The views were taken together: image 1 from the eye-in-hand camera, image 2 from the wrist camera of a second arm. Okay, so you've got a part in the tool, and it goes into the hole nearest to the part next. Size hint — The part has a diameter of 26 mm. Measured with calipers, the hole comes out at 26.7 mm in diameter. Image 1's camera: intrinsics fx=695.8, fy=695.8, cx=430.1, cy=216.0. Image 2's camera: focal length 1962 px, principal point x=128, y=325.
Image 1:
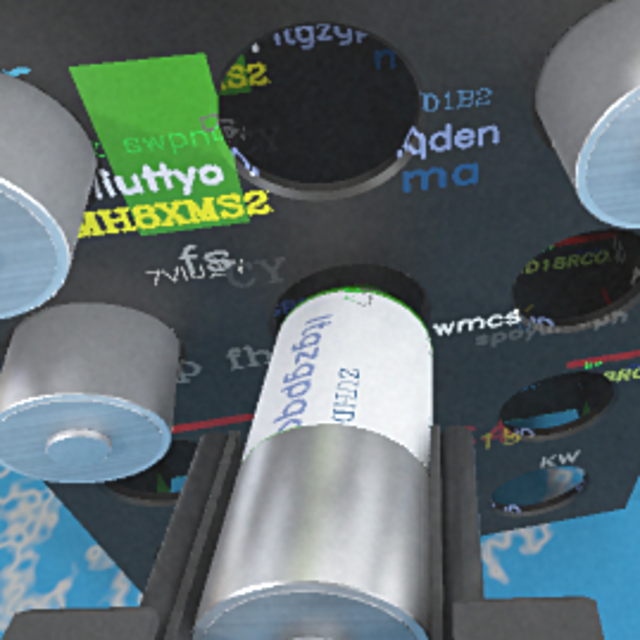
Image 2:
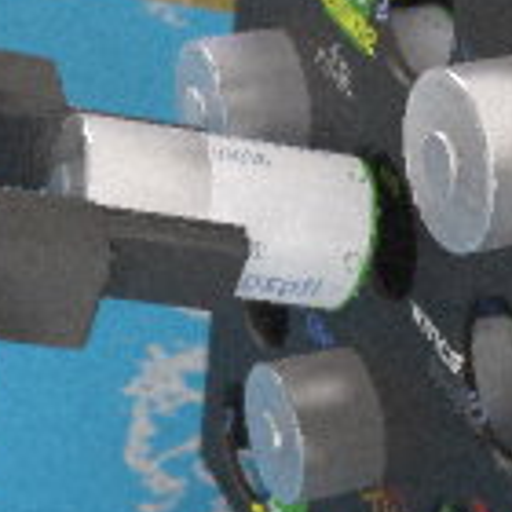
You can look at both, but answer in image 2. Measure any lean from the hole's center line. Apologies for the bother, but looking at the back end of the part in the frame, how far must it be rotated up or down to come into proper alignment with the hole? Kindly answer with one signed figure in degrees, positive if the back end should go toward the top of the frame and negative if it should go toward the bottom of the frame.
-17°
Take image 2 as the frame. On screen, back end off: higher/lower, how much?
Higher, 17°
